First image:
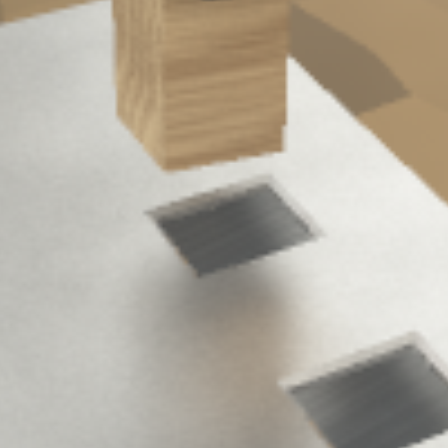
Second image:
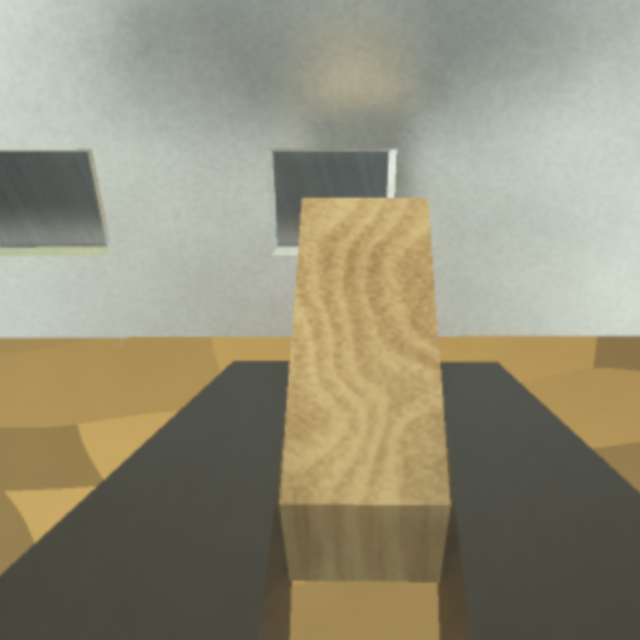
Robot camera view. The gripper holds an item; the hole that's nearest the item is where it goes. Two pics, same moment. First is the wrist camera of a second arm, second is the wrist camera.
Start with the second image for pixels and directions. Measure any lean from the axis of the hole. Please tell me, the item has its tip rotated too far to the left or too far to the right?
Too far to the right.
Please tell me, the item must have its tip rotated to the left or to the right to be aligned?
To the left.
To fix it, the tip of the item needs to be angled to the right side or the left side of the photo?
It needs to be angled to the left side.
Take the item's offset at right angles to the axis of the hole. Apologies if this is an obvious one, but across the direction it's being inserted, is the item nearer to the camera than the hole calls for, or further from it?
nearer
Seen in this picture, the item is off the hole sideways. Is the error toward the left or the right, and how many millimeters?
Toward the right, 4 mm
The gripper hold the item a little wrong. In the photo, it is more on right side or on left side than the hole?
Right side
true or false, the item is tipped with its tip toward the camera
true
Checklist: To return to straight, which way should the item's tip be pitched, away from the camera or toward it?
The tip should be pitched 8° away from the camera.
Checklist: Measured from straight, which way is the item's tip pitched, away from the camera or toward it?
The tip is pitched 8° toward the camera.
